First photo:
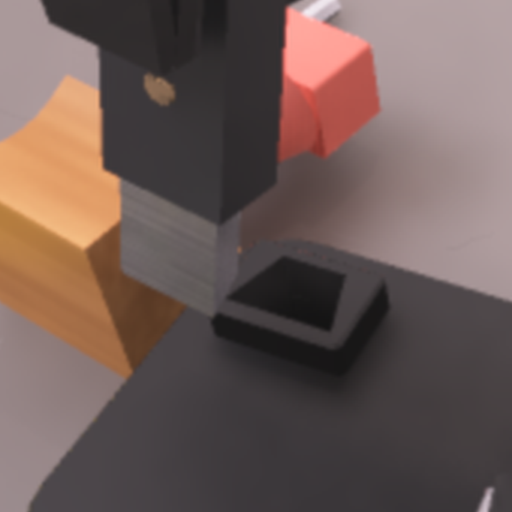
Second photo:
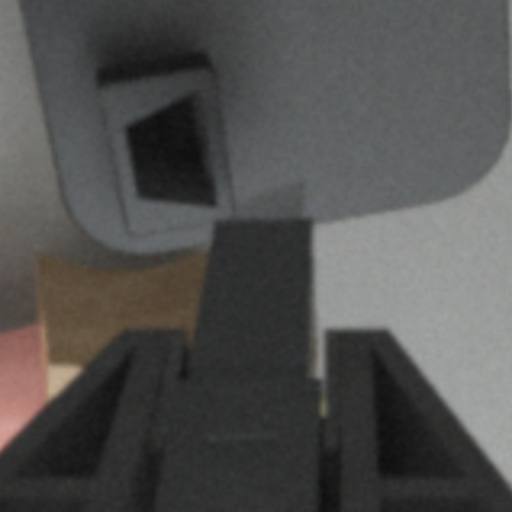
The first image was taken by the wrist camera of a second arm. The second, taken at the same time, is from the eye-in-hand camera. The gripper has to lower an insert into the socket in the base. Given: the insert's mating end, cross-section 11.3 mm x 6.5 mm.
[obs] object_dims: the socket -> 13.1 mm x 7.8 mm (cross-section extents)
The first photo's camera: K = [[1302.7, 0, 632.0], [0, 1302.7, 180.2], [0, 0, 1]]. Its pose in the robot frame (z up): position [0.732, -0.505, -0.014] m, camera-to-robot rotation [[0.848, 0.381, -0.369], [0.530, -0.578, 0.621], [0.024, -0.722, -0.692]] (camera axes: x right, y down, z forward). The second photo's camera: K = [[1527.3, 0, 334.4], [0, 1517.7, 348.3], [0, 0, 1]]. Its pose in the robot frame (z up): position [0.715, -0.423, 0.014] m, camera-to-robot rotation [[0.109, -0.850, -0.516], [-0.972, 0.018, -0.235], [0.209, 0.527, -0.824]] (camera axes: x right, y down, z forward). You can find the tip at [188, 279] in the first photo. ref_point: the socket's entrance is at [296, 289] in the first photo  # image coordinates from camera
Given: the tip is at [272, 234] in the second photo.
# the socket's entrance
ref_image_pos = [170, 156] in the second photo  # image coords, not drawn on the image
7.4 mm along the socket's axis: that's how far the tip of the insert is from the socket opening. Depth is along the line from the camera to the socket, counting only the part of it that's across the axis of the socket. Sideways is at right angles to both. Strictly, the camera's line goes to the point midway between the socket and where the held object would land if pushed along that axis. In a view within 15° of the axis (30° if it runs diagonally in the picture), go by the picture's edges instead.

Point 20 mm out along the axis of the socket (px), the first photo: [264, 155]
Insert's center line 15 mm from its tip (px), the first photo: [190, 161]
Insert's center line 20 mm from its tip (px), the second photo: [264, 324]
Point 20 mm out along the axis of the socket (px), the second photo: [198, 254]
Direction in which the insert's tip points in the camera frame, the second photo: [0.00, -0.45, 0.89]
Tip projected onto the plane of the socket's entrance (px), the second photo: [259, 199]
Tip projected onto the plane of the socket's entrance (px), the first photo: [203, 326]

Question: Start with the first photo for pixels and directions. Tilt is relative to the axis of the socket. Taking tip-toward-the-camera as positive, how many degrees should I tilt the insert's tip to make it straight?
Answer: -4 degrees

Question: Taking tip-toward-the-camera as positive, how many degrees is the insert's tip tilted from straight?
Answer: 4 degrees

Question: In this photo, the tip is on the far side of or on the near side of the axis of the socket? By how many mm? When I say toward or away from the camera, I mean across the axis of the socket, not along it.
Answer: 2 mm to the near side

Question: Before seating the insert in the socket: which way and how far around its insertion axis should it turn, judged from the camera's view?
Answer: counterclockwise 5°

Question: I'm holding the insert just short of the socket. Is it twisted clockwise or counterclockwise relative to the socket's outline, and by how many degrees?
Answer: Clockwise, 5 degrees.
